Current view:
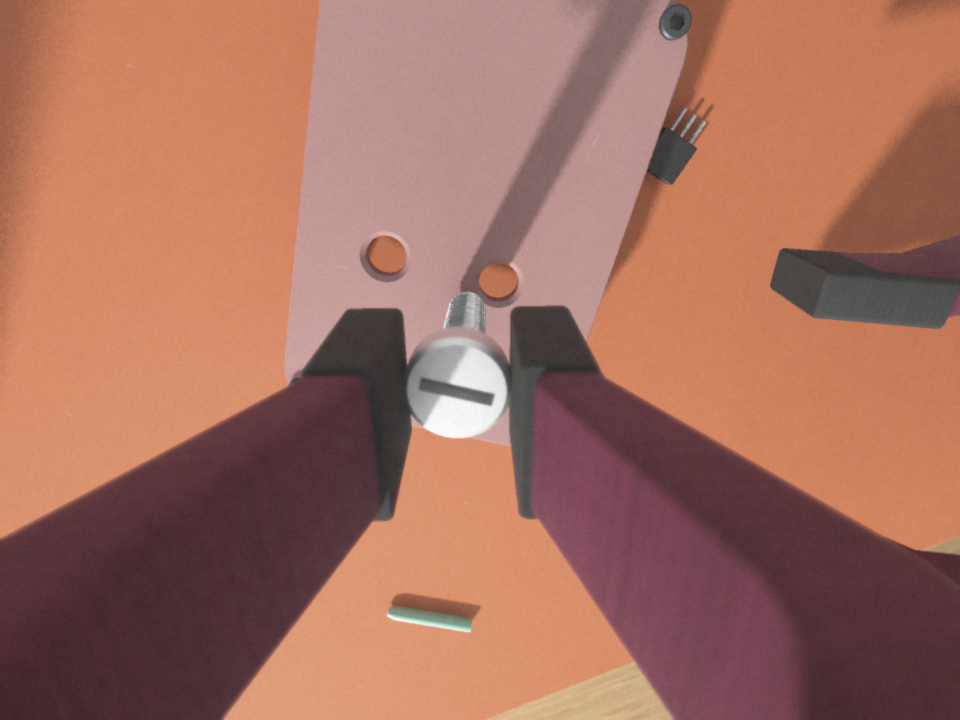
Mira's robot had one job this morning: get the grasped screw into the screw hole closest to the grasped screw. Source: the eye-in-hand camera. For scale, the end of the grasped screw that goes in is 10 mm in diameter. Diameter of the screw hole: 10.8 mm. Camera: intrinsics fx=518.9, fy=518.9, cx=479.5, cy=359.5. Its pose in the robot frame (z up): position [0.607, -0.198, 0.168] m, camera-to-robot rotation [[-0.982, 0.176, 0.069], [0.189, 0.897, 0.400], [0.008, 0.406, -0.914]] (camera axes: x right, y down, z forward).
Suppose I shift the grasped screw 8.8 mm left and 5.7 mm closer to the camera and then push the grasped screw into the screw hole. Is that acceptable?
No. That move goes the wrong way. Tilt the grasped screw's tail end 3 deg farther from the camera, pivoting on its leading end. Move the grasped screw 8.8 mm right and 5.7 mm closer to the camera. Then push it straight in.
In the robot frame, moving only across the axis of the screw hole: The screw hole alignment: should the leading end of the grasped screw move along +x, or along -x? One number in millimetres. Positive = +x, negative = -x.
-9.6
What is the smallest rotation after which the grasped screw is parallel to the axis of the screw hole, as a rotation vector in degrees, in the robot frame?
[-3, 0, 0]
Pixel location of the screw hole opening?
(498, 283)
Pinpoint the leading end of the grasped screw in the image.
(467, 309)
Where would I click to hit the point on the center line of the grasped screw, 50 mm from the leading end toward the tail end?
(457, 383)
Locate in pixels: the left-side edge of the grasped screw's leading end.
(449, 310)
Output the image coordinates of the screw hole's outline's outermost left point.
(478, 284)
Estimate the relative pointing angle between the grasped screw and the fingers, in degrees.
3 deg
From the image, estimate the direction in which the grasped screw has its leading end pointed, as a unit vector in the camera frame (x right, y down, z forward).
[0.01, -0.35, 0.94]
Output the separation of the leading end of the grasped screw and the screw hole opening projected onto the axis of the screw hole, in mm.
3.1 mm
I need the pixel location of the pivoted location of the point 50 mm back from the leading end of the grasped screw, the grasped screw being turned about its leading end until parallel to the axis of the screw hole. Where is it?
(463, 397)
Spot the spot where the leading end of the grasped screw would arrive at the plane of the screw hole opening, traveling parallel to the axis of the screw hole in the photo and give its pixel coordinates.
(467, 305)
